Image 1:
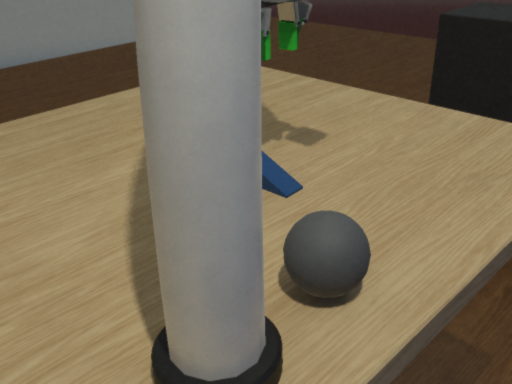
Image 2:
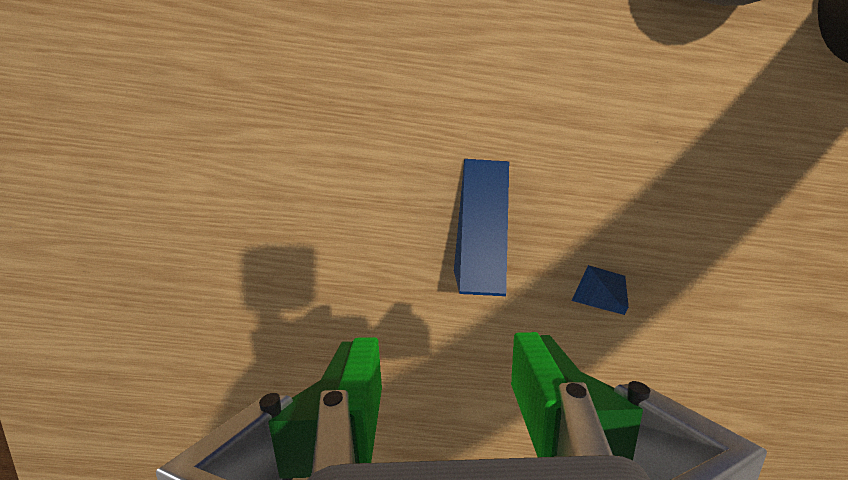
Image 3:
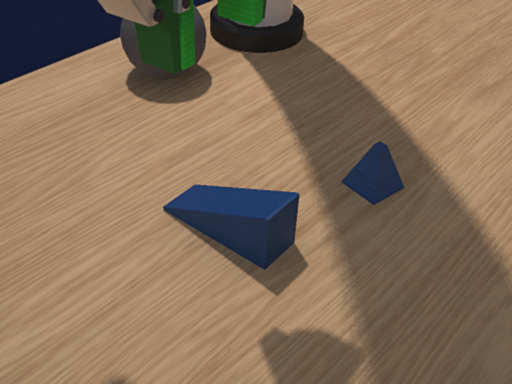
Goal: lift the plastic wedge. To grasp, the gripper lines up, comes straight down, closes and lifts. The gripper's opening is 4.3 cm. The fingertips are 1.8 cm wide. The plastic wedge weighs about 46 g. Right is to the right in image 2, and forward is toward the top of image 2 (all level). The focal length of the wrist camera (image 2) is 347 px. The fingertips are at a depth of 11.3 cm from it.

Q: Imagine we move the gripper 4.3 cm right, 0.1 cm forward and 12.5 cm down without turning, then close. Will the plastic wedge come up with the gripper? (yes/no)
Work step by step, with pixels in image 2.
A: Open fingertips: (464, 242) and (528, 240)
Their height above the table: 1.7 cm
Way in: a finger hits the plastic wedge at (460, 263).
Answer: no
